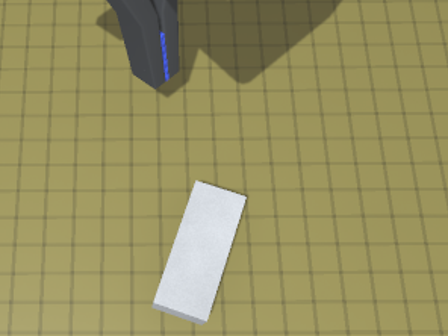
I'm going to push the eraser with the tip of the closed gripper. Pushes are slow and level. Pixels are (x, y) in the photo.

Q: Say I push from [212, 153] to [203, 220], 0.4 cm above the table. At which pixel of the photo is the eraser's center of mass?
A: [198, 252]

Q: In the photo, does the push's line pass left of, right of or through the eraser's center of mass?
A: Through it

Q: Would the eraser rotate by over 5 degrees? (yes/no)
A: no
